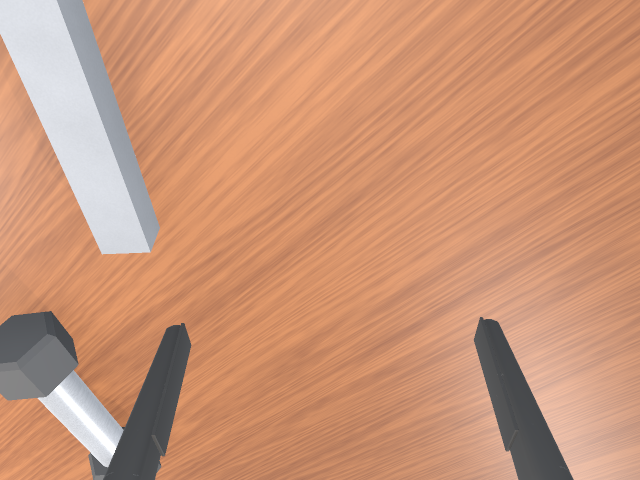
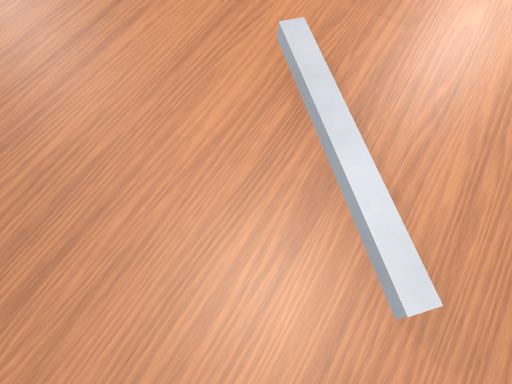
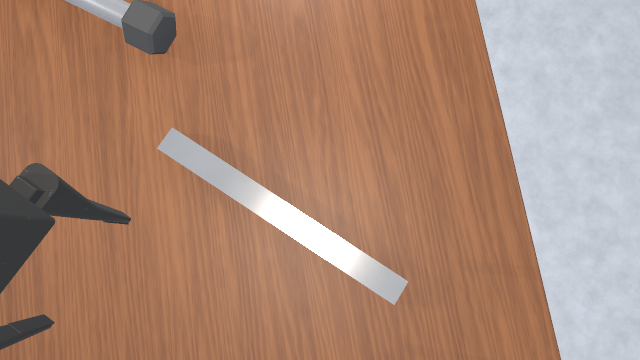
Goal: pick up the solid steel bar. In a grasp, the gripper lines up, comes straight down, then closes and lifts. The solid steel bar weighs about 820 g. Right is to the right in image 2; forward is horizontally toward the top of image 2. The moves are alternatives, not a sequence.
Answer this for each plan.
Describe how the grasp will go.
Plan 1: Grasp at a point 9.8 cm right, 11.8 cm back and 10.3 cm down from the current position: A finger hits the solid steel bar on the way in.
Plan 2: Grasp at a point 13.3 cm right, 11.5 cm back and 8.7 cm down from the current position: The fingers miss it, and close on air.
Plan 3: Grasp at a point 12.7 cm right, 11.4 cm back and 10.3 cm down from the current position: It swings in the fingers, since they grip too far from its center of mass.
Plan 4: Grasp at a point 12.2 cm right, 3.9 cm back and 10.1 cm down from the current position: It's held firmly, and lifts cleanly.
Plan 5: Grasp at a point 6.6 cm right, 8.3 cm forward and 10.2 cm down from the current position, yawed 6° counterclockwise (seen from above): The fingers miss it, and close on air.
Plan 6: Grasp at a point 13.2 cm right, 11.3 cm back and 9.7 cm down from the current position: It swings in the fingers, since they grip too far from its center of mass.
